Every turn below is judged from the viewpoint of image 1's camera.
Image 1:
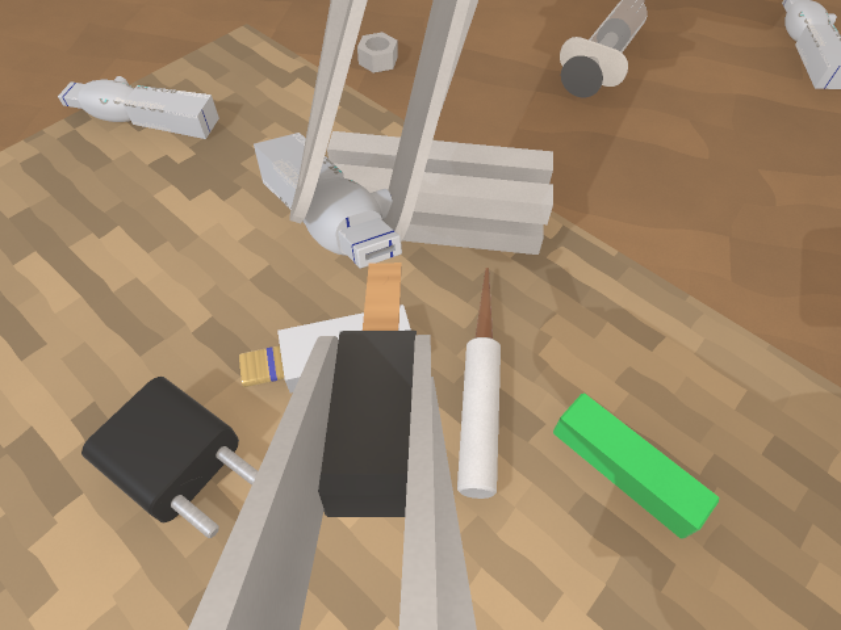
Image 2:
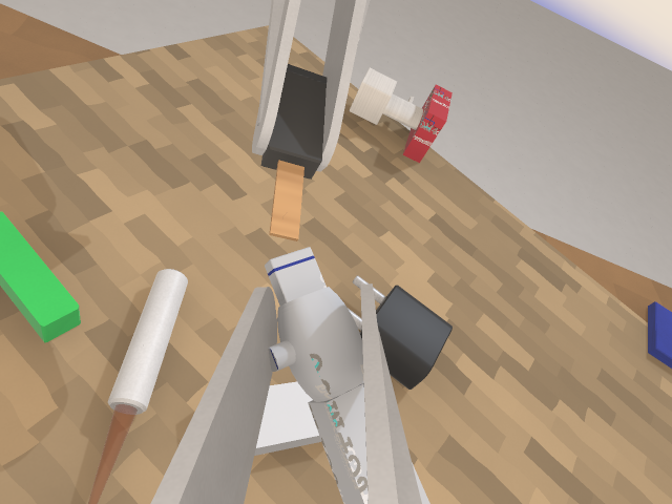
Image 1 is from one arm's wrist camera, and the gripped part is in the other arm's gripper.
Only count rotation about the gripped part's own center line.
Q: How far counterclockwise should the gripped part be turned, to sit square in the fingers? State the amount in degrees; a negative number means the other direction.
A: -29
